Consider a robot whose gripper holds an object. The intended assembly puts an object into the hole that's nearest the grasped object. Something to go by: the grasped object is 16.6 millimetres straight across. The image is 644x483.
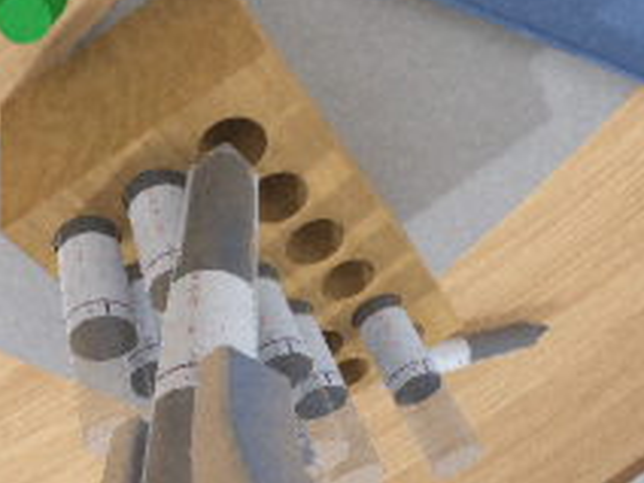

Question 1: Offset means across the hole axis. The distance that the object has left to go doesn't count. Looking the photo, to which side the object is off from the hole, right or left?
Left
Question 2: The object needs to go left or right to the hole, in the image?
Right
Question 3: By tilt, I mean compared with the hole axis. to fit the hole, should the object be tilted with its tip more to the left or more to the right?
left
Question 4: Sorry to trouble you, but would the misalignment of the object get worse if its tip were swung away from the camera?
Yes
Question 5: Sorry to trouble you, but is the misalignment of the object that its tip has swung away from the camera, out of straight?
Yes
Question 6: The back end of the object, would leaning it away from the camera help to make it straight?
Yes
